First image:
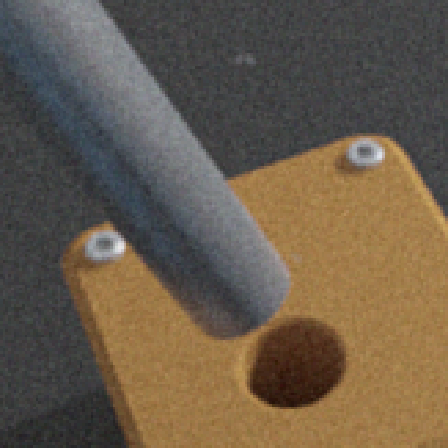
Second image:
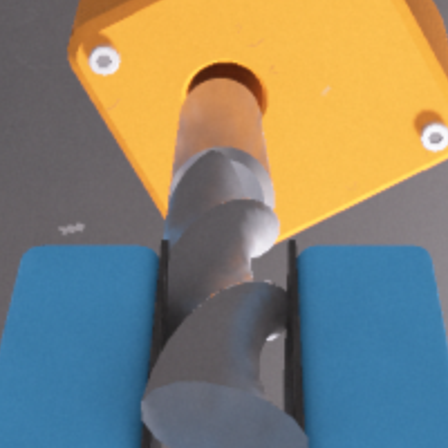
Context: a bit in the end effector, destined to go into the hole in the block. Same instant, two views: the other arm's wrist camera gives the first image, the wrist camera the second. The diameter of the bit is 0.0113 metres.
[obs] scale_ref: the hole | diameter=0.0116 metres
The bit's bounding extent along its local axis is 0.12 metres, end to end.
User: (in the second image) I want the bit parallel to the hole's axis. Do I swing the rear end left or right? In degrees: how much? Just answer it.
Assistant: 1 deg left
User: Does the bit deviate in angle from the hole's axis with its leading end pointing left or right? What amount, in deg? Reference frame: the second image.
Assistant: 1 deg left
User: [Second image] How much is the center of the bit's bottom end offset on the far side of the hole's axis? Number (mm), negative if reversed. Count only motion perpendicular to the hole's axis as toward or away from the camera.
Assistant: -3.8
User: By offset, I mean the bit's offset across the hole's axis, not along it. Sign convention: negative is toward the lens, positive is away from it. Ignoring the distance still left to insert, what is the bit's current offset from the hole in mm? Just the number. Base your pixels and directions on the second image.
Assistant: -3.8
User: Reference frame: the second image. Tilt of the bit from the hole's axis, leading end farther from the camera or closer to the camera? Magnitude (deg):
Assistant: 20 deg farther
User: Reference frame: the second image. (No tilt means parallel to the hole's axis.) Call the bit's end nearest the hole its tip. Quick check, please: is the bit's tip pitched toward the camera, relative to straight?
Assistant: No
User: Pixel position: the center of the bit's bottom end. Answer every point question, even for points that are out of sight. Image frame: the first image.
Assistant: (245, 301)
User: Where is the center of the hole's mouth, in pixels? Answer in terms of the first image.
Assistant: (291, 362)
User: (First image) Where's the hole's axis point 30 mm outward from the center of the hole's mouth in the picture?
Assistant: (264, 193)
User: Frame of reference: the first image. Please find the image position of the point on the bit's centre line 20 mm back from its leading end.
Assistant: (152, 181)
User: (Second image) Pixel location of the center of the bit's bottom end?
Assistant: (219, 118)
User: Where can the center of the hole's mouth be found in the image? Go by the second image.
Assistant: (224, 99)
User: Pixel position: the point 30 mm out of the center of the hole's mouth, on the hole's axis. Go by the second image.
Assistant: (220, 213)
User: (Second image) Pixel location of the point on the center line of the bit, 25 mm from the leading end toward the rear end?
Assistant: (220, 152)
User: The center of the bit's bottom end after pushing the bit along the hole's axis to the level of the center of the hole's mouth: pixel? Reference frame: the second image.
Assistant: (221, 75)
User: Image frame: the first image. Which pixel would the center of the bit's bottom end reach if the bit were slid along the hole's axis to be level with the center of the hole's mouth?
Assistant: (258, 364)
